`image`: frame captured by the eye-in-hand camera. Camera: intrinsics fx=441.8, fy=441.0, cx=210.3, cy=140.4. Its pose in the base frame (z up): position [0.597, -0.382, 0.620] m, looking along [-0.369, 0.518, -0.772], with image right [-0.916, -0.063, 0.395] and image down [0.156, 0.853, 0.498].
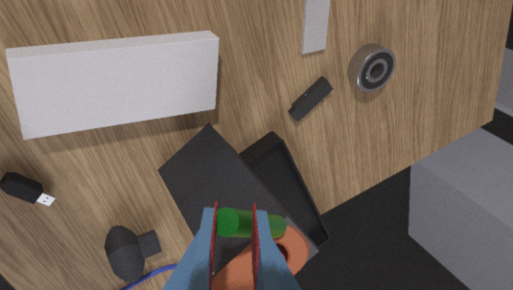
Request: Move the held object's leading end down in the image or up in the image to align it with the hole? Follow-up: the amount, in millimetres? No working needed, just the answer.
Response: 15.7 mm down
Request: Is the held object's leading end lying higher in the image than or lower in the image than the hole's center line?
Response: Higher
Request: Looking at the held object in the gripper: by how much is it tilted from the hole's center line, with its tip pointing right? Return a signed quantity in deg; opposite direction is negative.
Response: +12.4
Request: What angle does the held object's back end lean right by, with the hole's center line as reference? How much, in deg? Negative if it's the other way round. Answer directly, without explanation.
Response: -12.4
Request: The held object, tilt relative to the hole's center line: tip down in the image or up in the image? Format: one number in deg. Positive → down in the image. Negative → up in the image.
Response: +1.4
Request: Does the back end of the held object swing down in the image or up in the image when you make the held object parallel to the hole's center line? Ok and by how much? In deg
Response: 1.4° down
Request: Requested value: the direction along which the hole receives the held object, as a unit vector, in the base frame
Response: [-0.55, 0.64, -0.54]
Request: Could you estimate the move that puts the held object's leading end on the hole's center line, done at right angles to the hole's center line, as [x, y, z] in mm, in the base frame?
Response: [5.0, 12.0, 9.0]
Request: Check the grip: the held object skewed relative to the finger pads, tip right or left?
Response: Right
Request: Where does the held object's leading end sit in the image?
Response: [275, 226]
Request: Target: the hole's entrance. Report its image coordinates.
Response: [275, 255]
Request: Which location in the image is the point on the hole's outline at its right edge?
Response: [287, 256]
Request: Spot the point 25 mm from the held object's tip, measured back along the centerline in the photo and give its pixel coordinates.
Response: [259, 224]
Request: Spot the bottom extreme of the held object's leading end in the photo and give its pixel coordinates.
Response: [276, 237]
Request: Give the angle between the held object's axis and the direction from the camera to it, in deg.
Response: 18.4
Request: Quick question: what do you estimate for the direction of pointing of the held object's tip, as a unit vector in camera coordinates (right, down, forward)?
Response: [0.45, 0.20, 0.87]
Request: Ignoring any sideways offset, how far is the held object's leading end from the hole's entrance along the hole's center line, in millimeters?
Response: Hard to tell from nearly end-on: probably 0 to 24 mm. A look from the side would help.
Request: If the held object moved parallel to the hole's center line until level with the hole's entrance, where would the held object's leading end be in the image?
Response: [277, 226]
